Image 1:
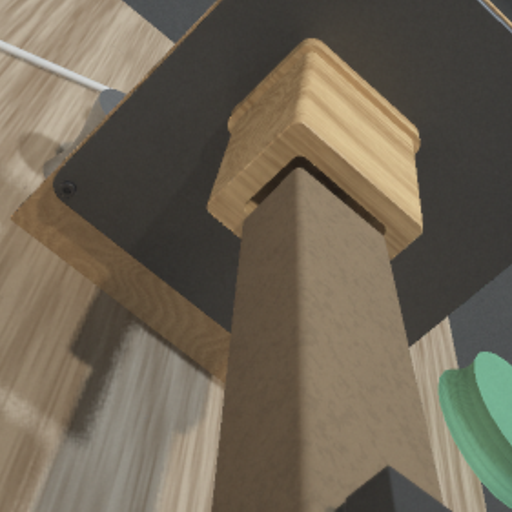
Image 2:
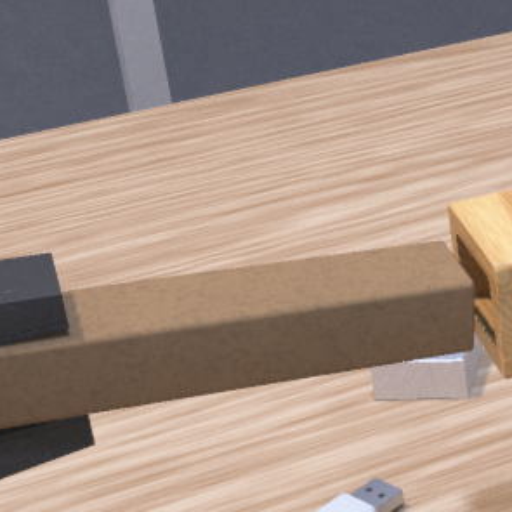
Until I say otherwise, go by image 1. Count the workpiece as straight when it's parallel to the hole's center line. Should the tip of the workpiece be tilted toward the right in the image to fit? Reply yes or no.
yes
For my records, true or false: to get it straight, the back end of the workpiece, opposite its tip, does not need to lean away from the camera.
False
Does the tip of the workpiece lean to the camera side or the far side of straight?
It leans to the far side, by 5°.
